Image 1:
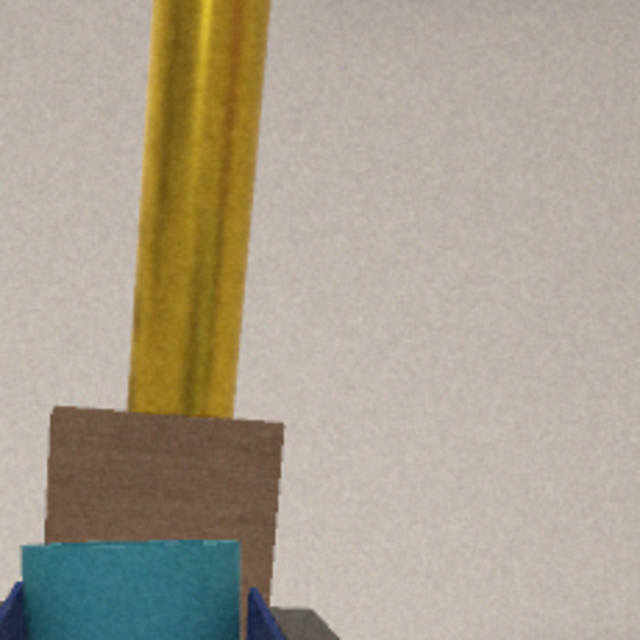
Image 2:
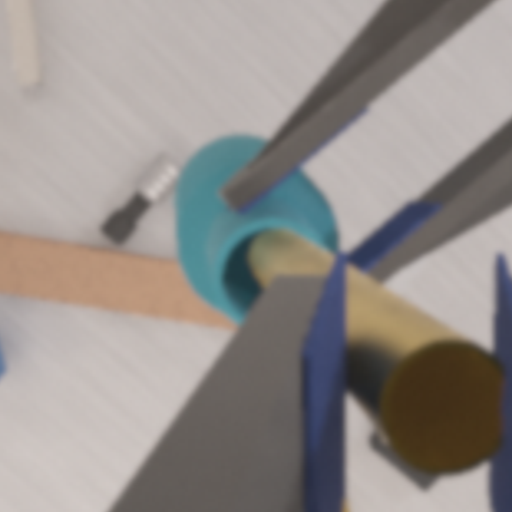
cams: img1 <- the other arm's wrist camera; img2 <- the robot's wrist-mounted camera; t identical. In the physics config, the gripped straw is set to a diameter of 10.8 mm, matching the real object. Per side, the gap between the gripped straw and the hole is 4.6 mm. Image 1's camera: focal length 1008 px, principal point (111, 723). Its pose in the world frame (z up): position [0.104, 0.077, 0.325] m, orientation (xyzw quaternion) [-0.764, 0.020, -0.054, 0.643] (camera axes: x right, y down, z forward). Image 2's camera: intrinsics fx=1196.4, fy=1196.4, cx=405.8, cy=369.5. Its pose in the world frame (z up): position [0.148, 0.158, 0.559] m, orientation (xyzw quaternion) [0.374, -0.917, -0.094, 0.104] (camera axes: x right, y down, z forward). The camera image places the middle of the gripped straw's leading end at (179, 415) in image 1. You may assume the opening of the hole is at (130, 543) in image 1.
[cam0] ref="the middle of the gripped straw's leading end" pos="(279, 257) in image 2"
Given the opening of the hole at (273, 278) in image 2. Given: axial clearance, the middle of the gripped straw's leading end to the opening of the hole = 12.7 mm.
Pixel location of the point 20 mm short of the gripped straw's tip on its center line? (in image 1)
(196, 196)

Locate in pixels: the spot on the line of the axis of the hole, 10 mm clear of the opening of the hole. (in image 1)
(128, 447)

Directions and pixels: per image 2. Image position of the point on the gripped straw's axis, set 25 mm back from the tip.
(294, 270)

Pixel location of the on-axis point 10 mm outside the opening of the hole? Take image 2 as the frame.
(277, 289)

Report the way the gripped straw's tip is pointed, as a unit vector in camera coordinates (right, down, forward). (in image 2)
[-0.20, -0.18, 0.96]

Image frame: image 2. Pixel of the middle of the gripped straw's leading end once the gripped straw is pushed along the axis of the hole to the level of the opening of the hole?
(273, 244)

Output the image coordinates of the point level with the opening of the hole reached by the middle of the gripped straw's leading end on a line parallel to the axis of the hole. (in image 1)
(180, 543)

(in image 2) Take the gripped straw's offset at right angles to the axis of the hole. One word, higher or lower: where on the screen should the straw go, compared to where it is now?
lower

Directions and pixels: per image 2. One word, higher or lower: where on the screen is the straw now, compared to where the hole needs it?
higher

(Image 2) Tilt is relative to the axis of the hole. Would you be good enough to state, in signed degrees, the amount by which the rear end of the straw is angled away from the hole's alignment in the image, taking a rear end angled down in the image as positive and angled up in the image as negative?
-6°

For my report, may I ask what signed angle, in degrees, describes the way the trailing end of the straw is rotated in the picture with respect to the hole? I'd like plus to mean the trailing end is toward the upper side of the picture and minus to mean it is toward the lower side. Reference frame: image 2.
+6°

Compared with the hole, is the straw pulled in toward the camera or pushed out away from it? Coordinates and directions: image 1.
Pulled in

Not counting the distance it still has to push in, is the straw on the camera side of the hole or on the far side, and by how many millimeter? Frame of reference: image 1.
On the camera side, 4.2 mm.
